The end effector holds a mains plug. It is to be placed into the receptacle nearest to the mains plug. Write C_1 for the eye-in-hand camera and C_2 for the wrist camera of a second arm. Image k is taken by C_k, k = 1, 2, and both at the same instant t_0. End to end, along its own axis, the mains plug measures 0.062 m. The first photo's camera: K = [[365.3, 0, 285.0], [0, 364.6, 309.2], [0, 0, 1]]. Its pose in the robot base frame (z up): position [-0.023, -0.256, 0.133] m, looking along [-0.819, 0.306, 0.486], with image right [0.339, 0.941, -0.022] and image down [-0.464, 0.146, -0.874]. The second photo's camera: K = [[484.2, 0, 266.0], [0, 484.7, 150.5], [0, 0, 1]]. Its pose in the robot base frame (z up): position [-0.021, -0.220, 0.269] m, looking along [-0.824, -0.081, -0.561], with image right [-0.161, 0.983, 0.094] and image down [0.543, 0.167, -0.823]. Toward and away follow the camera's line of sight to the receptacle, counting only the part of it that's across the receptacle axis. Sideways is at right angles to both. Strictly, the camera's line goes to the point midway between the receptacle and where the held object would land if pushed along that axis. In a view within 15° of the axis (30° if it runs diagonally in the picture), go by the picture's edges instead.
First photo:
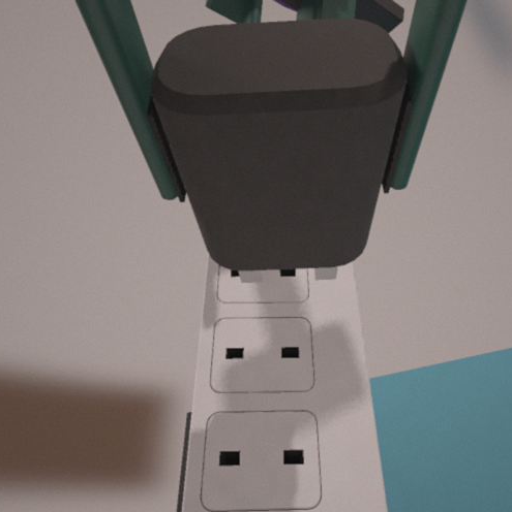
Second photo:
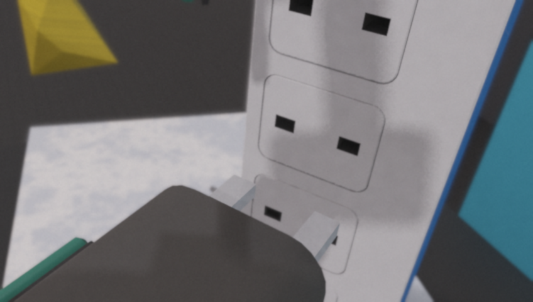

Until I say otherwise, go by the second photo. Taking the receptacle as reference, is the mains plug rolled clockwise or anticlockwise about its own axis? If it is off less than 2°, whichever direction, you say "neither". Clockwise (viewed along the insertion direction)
neither
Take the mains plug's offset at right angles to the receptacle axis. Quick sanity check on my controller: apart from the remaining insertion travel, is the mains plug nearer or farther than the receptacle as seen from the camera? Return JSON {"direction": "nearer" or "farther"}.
{"direction": "nearer"}
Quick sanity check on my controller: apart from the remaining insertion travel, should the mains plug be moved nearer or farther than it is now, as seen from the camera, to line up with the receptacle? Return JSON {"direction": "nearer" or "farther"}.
{"direction": "farther"}
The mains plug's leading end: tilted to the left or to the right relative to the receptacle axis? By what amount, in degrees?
right, 3.1°
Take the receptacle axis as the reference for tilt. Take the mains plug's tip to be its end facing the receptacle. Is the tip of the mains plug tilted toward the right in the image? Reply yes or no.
yes
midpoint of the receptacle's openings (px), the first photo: (262, 352)
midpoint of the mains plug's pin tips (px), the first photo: (288, 276)
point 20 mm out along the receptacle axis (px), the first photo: (260, 331)
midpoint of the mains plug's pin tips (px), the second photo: (284, 202)
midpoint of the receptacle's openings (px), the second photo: (315, 134)
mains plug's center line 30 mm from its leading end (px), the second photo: (207, 284)
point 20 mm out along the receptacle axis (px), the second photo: (288, 165)
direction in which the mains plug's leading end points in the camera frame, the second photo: [0.52, -0.44, 0.74]
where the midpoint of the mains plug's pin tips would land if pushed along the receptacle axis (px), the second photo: (347, 125)
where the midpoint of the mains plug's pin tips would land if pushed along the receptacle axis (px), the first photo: (285, 336)
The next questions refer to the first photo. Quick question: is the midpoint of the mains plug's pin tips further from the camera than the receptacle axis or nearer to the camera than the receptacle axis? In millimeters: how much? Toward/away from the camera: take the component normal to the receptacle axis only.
further, 6.9 mm
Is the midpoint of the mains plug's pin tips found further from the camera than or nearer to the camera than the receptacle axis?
further
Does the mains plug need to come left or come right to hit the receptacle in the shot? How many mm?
Left, 9.3 mm
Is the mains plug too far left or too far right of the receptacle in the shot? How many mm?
Right, 9.3 mm
